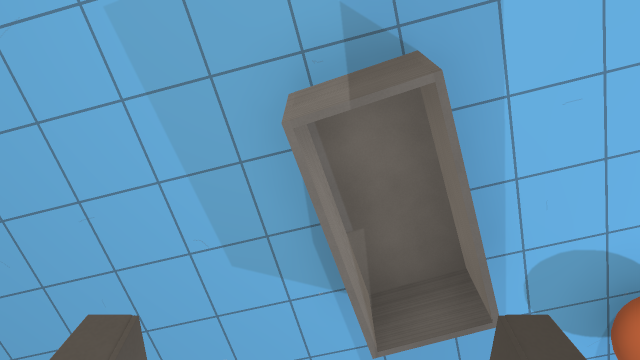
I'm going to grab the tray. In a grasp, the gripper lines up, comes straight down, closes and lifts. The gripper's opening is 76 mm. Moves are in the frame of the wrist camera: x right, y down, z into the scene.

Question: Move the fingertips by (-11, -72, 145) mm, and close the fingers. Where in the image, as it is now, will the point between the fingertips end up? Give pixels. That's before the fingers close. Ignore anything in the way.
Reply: (298, 113)

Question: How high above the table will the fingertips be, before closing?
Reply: 14 mm

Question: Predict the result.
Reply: It's held firmly, and lifts cleanly.

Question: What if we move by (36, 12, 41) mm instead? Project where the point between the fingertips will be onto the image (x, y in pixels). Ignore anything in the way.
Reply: (436, 336)
